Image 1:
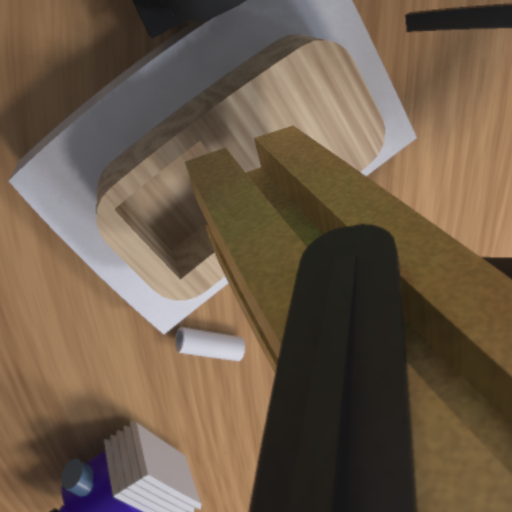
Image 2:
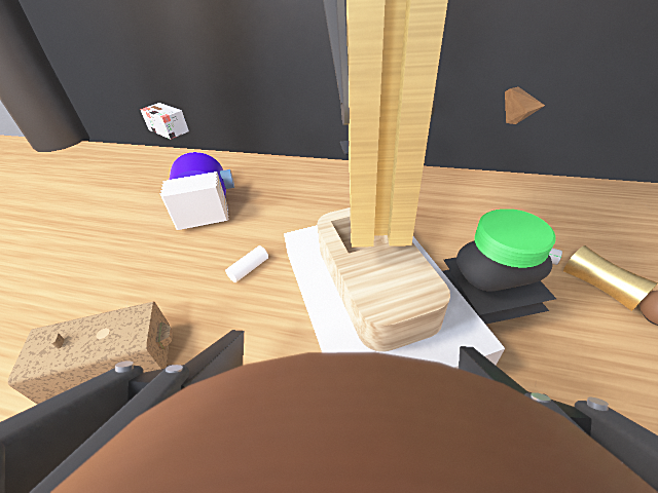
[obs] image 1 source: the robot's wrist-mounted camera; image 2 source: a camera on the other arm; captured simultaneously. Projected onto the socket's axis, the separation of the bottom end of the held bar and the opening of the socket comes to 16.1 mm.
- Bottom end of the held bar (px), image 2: [378, 227]
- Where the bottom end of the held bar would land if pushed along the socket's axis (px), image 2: [377, 249]

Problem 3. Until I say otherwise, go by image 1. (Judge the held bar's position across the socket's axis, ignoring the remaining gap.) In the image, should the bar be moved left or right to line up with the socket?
Left

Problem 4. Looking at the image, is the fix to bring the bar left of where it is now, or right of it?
The fix is to bring it left.
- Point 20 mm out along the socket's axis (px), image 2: [364, 202]
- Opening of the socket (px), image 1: [188, 213]
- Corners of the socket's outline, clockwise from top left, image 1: [114, 209], [200, 140], [258, 218], [180, 279]
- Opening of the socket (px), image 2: [363, 229]

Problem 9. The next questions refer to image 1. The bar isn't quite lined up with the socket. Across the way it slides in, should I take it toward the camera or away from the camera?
away

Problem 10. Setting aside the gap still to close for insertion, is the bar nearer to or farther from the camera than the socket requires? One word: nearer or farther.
nearer

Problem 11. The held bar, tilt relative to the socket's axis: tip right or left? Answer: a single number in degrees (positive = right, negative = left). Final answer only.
0.0
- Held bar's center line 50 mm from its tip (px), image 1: [331, 293]
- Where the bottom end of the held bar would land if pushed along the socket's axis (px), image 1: [238, 174]
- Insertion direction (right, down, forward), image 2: [0.05, 0.74, 0.67]
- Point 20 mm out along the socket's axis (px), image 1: [201, 244]

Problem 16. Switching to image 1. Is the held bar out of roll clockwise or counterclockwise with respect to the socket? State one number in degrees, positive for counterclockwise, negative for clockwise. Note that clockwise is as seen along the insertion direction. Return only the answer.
-19.4

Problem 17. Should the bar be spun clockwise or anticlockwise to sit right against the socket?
anticlockwise
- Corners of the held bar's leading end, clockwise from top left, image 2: [349, 211], [403, 210], [411, 245], [351, 247]
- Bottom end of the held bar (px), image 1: [253, 193]
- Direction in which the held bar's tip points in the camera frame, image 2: [0.05, 0.74, 0.67]

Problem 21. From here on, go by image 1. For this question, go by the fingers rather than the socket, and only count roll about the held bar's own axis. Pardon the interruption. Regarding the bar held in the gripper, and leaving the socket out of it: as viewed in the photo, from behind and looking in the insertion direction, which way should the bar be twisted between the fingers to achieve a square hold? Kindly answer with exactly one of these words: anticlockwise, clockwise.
anticlockwise

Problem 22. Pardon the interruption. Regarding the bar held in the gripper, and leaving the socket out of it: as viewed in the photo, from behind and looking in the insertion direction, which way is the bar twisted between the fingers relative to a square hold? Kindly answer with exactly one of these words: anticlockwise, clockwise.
clockwise

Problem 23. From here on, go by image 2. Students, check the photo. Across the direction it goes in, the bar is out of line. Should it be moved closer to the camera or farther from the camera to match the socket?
Farther
